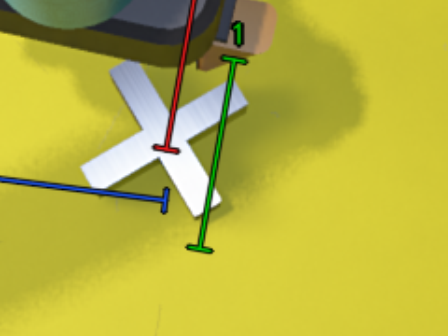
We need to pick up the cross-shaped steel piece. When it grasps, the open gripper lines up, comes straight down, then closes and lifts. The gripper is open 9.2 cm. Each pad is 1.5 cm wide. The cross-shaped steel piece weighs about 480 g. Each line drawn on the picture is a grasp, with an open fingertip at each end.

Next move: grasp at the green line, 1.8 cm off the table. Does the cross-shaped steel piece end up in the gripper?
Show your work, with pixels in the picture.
Open fingertips: [199, 248] and [234, 59]
Way in: clear.
The fingers overlap it by 1.2 cm from their tips.
Width at the pads: 6.6 cm
Once gripped, the pads press on it head-on.
Weight: about 480 g
Center of mass: [165, 139], 2.5 cm horizontally from the middle of where it's gripped
The pads can hold that.
Answer: Yes
